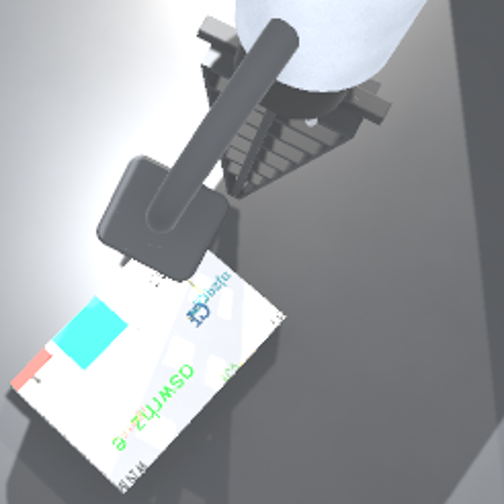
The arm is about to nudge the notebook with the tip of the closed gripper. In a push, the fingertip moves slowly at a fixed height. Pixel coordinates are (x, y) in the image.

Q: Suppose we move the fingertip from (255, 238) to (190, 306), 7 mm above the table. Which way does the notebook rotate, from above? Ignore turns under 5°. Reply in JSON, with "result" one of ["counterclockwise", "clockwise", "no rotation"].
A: {"result": "no rotation"}
